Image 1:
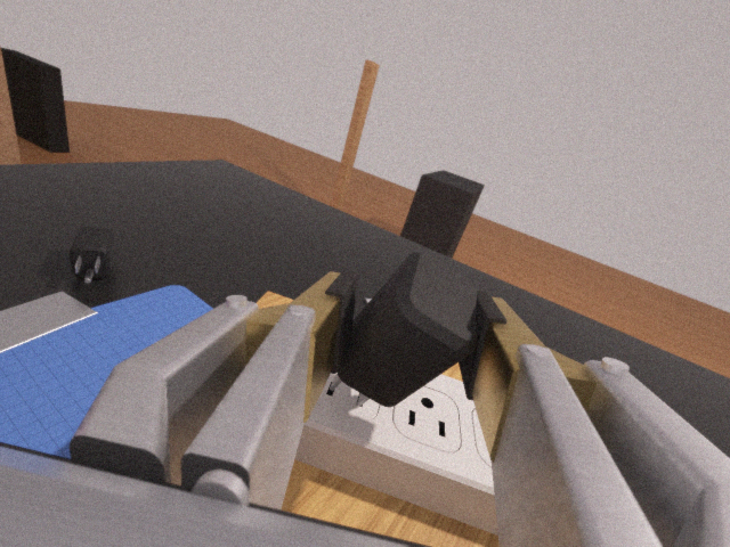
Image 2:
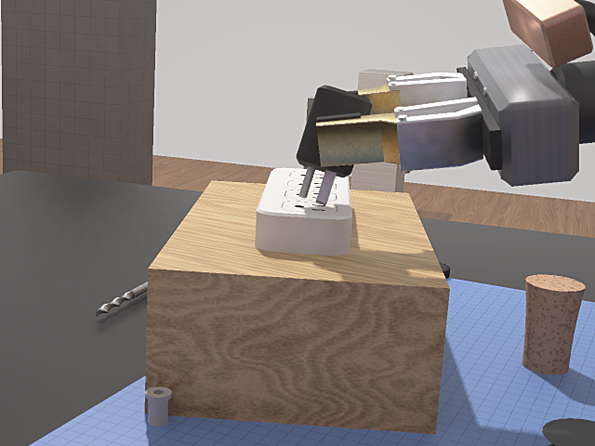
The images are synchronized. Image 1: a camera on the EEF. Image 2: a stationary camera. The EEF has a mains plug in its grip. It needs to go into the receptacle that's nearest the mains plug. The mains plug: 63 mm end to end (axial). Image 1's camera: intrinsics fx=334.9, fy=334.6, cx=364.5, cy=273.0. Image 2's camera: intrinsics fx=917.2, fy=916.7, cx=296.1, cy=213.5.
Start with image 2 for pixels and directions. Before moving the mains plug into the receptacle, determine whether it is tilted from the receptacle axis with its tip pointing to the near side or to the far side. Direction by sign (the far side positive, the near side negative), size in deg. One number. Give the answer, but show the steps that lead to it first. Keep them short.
If it were straight, the mains plug would be seen about 79° from end-on
It's seen about 95° from end-on
Its upper end leans 95 - 79 = 16° to the far side, so its tip points to the near side
Answer: -16
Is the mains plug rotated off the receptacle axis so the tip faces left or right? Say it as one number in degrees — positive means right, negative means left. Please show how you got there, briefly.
Tip at (312, 200)
50 mm back along its center line: (338, 117)
If it were straight, that would be at (317, 112)
The difference has a component of 21.2 px right
At about 1.78 px/mm, that's 21.2 / 1.78 = 11.9 mm
Its upper end leans asin(11.9 / 50) = 14° that way, so its tip points left
Answer: -14
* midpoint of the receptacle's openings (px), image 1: (349, 385)
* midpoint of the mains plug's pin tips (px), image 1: (350, 381)
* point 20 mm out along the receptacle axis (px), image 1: (361, 349)
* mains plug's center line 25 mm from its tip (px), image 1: (380, 353)
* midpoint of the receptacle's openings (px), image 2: (309, 207)
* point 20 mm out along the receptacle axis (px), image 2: (311, 172)
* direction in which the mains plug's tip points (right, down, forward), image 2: [-0.30, 0.95, -0.06]
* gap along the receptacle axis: 3.8 mm
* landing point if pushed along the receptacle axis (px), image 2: (311, 207)
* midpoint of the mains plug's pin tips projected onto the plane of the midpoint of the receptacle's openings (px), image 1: (348, 387)
